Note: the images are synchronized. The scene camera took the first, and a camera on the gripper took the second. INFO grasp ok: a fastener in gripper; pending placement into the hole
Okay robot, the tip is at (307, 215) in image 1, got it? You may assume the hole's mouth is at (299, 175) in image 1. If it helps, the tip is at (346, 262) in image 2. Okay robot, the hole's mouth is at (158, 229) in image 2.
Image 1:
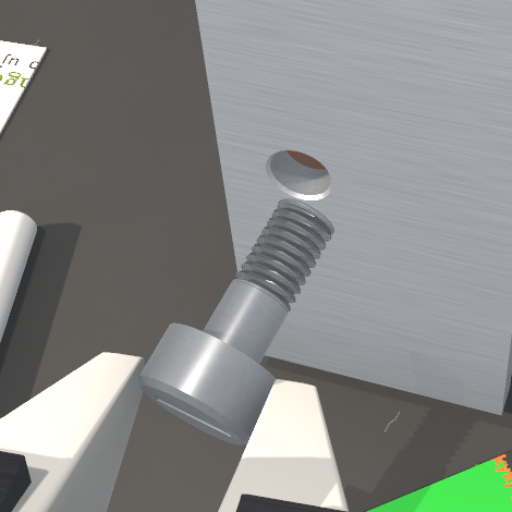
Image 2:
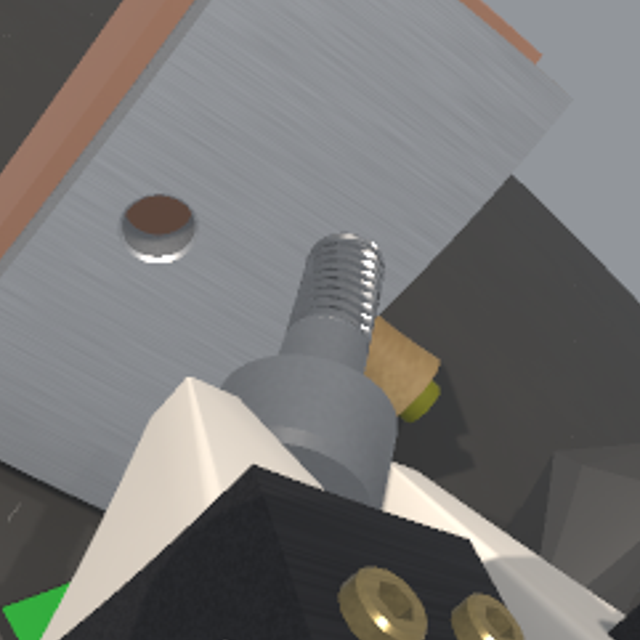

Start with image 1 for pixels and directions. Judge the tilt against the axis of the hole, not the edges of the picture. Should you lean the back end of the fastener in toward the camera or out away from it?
toward
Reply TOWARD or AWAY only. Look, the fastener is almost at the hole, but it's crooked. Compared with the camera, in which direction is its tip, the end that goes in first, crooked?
TOWARD
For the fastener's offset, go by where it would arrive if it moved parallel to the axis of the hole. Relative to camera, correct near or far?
Far
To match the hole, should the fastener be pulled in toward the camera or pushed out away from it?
Pushed out
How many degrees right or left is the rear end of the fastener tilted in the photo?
6° left.
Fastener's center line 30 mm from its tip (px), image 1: (210, 383)
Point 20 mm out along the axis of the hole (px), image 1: (261, 259)
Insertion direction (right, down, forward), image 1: [0.31, -0.77, 0.56]
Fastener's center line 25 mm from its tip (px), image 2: (306, 416)
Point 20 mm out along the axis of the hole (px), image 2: (157, 308)
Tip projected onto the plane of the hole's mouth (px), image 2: (313, 159)
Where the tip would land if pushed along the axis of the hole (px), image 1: (360, 95)
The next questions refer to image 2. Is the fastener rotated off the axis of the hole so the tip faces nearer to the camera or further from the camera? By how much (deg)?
Nearer, 3 deg
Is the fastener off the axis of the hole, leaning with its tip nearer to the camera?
Yes
